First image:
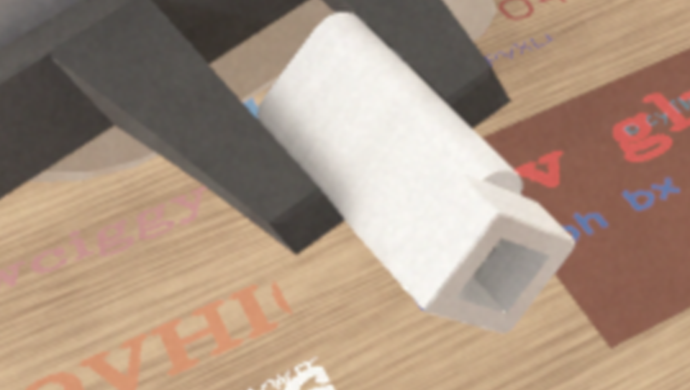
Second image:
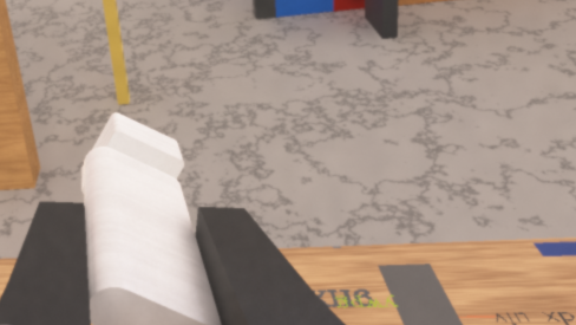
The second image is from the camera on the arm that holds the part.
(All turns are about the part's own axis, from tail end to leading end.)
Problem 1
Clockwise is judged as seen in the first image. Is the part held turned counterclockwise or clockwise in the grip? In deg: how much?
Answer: Counterclockwise, 25°

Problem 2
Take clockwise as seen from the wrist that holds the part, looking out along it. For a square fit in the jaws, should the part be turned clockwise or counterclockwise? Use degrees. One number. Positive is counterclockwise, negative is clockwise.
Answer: 25

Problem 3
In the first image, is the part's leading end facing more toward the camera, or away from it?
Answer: Toward

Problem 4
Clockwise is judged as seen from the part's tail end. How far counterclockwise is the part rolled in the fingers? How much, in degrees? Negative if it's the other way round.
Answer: -25
